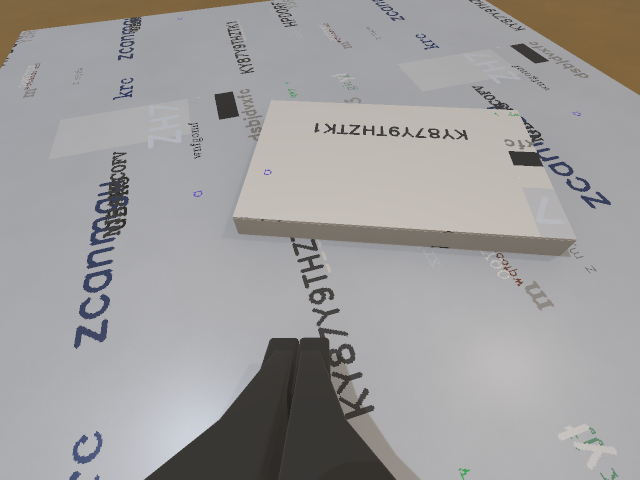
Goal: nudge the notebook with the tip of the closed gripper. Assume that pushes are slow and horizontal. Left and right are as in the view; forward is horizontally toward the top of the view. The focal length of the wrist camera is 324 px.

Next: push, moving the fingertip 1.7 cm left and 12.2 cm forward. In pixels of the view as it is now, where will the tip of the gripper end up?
(277, 134)

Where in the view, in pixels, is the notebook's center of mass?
(392, 165)

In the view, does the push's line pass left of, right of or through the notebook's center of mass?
Left of it

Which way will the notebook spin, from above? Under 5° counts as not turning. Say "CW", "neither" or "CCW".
CW
